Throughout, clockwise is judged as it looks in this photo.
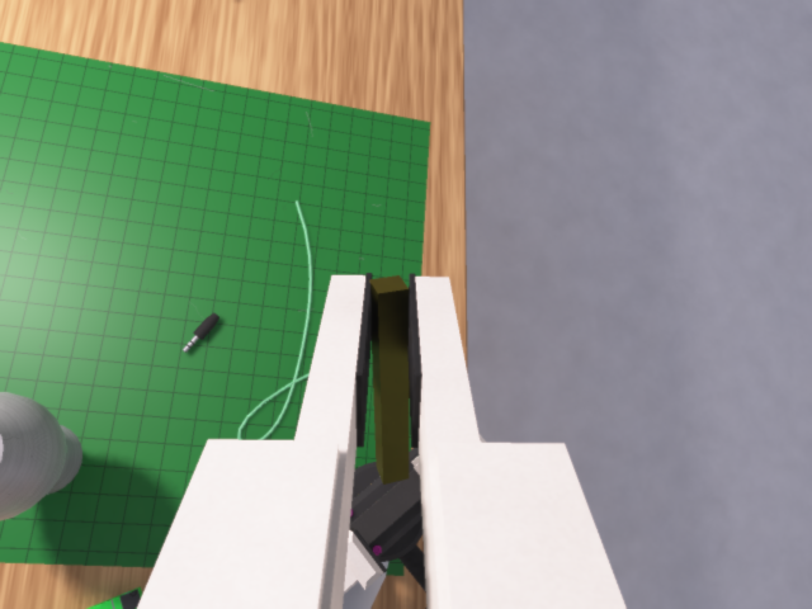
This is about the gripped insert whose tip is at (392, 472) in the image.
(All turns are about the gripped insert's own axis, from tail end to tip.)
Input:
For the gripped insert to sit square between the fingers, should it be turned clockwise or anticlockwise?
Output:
Clockwise
